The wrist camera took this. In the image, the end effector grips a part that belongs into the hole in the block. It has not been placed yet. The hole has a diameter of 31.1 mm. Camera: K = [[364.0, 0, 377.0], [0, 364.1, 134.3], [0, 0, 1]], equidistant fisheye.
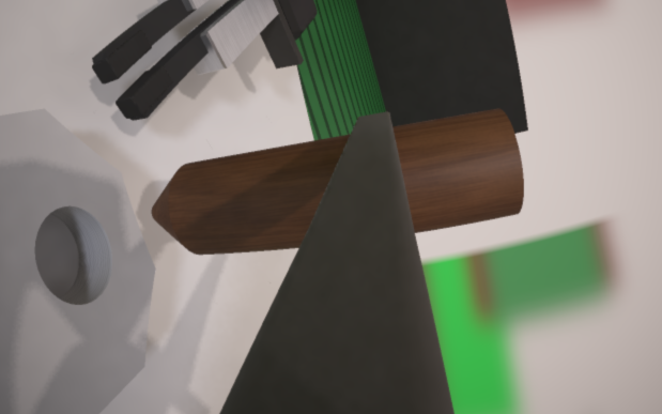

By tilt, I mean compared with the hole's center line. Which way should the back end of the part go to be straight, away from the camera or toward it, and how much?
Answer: Toward the camera, 5 degrees.
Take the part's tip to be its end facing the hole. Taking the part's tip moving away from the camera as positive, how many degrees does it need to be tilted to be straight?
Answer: 5°
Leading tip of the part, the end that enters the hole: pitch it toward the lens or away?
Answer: Away
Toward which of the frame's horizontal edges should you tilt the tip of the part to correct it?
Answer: Toward the bottom edge
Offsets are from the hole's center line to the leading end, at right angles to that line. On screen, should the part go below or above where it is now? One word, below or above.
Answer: below
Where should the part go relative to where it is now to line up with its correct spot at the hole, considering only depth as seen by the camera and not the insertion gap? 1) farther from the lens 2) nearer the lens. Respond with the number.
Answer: 2
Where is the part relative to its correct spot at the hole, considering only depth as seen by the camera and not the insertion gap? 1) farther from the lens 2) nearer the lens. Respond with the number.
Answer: 1
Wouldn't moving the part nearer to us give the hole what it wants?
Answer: Yes
